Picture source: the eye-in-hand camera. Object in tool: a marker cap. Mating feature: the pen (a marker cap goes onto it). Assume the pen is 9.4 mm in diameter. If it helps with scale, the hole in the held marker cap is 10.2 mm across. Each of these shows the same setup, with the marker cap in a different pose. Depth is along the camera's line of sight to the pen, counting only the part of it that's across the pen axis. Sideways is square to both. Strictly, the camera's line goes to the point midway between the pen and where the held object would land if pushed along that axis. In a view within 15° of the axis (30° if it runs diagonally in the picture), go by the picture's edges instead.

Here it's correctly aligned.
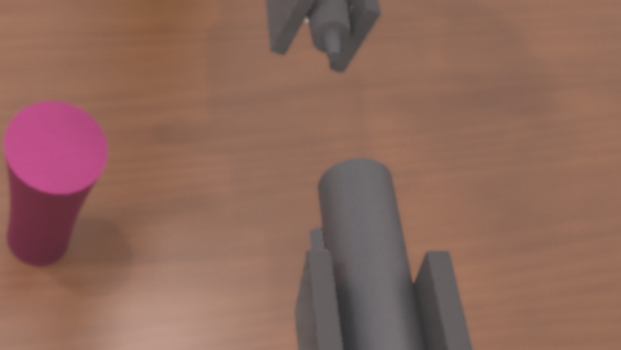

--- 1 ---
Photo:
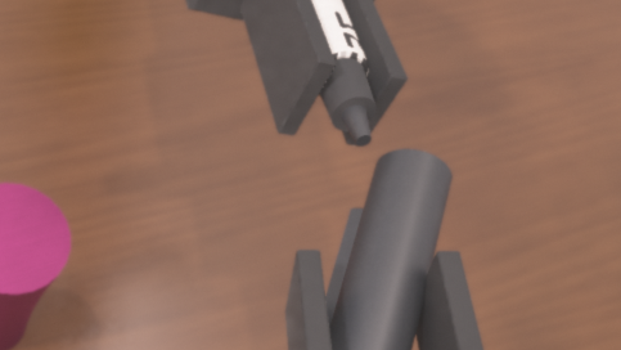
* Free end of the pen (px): (363, 140)

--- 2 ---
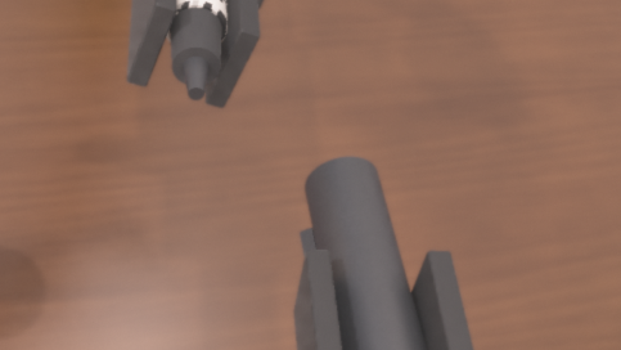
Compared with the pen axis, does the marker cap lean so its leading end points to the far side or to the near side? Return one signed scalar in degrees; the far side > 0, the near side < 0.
-1
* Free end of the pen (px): (196, 94)

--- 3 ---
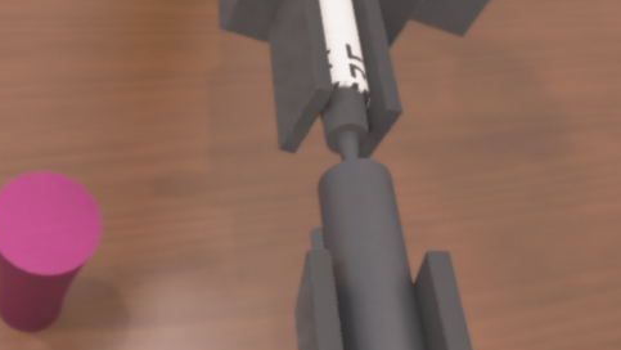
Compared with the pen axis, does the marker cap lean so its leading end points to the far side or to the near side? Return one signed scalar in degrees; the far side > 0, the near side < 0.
0
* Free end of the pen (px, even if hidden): (351, 164)

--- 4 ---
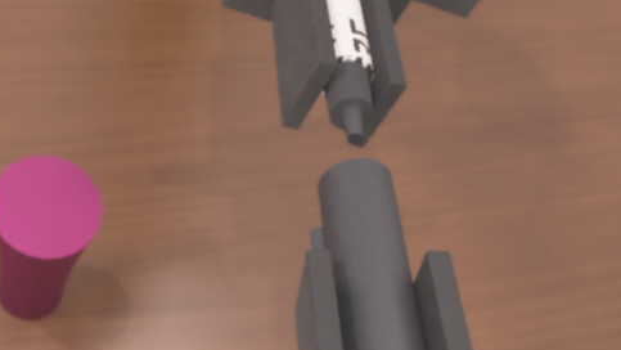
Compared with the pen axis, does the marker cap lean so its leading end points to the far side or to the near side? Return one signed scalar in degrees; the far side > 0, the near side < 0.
0
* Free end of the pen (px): (355, 138)

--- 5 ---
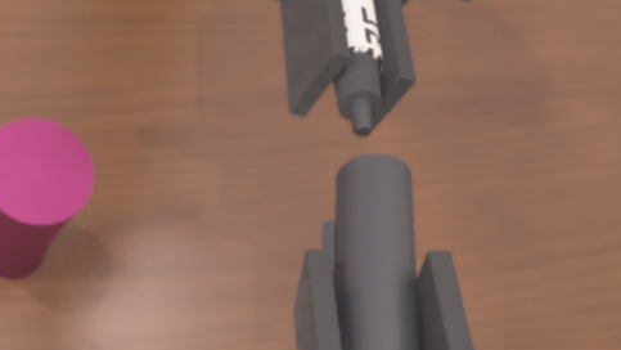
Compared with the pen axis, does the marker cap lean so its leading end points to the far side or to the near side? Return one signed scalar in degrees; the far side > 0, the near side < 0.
2
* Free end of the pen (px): (363, 132)

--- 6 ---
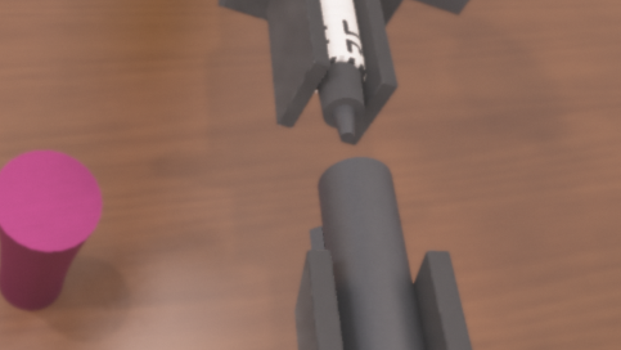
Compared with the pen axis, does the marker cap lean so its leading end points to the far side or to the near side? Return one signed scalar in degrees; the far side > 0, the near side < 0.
0
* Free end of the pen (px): (347, 137)

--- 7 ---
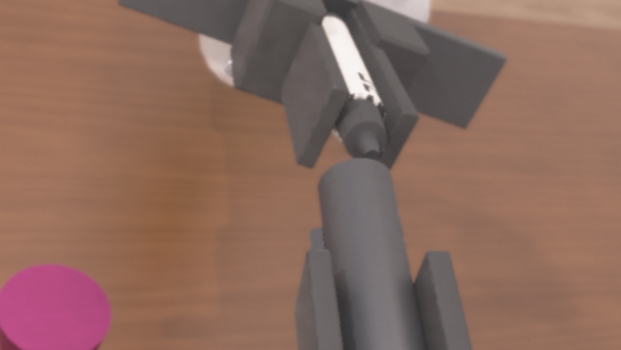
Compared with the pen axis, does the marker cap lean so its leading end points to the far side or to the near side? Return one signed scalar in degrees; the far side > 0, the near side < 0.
-17
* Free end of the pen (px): (371, 156)
